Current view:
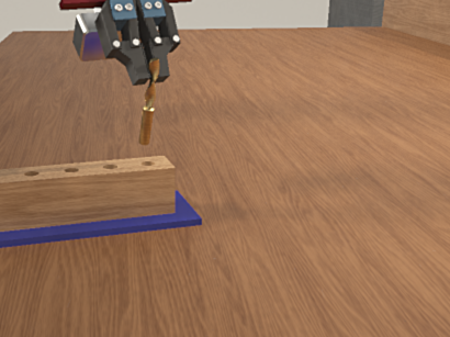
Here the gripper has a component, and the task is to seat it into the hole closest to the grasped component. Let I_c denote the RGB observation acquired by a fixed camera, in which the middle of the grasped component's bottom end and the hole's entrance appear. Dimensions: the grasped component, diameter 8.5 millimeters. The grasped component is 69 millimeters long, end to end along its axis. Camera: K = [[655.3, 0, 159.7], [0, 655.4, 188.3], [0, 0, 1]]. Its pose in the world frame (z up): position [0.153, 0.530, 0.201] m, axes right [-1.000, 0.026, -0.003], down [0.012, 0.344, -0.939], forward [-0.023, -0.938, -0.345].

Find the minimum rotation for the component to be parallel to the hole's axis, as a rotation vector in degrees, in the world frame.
[13, 7, 0]
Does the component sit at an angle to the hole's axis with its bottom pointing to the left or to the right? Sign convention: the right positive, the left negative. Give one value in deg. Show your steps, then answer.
Bottom at x=143, y=143
50 mm back along its center line: x=151, y=84
If it were straight, that would be at x=143, y=78
The difference has a component of 8.5 px to the right
At about 1.35 px/mm, that's 8.5 / 1.35 = 6.3 mm
Its back end leans asin(6.3 / 50) = 7° that way, so its bottom points to the left
Answer: -7
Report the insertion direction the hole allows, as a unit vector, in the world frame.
[0.00, 0.00, -1.00]
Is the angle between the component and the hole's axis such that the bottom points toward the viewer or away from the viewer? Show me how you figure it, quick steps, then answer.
If it were straight, the component would be seen about 74° from end-on
It's seen about 61° from end-on
Its back end leans 74 - 61 = 13° toward the viewer, so its bottom points away from the viewer
Answer: Away
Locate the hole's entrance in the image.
x=148, y=163
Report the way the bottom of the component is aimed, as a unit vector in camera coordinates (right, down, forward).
[-0.13, 0.83, 0.54]
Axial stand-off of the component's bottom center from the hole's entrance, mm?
16.2 mm
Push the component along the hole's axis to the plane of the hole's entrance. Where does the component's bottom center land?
x=144, y=163
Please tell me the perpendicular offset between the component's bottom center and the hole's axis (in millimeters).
3.2 mm
